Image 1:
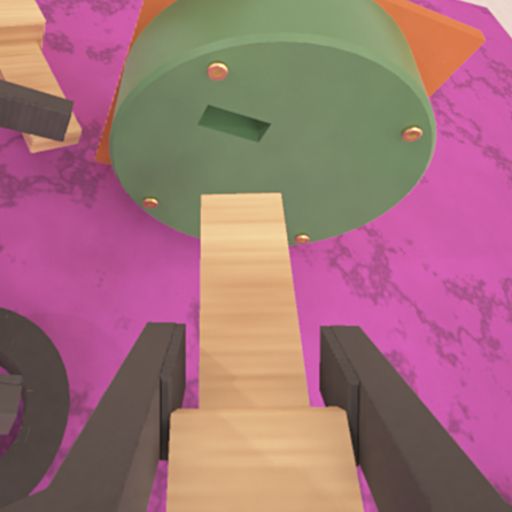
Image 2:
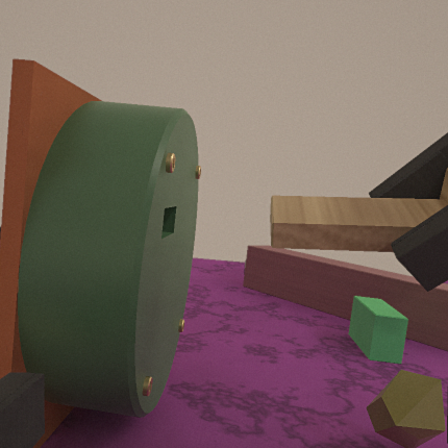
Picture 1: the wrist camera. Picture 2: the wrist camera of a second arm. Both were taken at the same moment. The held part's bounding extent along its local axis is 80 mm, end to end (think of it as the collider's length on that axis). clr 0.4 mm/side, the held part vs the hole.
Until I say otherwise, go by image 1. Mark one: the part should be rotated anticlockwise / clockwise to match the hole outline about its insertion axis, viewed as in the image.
clockwise
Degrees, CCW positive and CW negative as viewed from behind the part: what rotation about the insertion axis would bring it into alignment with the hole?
-23°
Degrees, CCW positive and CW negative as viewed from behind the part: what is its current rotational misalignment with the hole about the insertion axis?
23°
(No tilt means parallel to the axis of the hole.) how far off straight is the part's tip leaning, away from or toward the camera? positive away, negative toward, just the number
+5°
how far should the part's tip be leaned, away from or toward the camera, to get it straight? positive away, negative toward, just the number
-5°
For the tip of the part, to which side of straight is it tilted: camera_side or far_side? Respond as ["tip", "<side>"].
["tip", "far_side"]
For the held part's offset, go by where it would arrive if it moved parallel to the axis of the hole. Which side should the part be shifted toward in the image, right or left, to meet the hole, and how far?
Left, 1.7 mm
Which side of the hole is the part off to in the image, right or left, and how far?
Right, 1.7 mm
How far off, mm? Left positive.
-1.7 mm
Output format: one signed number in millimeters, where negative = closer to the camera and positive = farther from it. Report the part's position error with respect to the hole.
-3.9
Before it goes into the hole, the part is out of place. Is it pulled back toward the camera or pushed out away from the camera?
Pulled back
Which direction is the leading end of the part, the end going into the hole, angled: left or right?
left
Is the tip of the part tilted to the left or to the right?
The tip is tilted to the left.
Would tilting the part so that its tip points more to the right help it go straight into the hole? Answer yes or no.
yes
